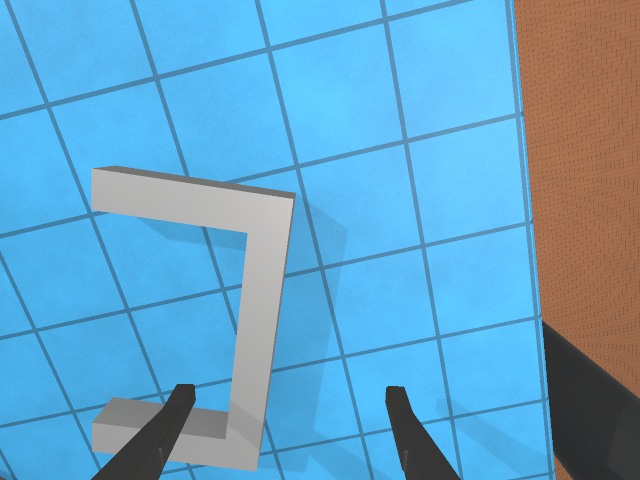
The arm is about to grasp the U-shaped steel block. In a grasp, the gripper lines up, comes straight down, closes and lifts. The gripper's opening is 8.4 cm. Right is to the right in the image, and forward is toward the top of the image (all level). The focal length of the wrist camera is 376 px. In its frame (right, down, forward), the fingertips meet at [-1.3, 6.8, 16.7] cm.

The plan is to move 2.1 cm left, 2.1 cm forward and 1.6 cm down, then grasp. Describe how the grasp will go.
It's held firmly, and lifts cleanly.
